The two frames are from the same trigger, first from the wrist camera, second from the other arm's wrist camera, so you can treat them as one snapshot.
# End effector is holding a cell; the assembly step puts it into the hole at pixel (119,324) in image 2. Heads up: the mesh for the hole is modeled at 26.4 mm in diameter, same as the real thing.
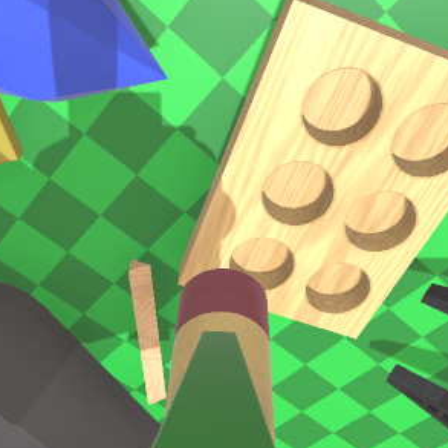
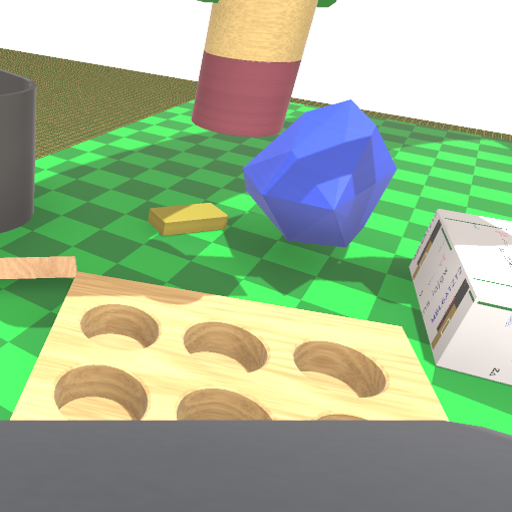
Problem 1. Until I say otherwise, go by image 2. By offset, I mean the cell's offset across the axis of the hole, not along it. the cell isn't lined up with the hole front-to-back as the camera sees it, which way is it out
back, away from the camera

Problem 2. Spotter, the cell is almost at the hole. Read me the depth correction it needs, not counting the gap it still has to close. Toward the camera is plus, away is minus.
+24.6 mm

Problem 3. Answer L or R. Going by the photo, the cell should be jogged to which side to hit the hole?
L
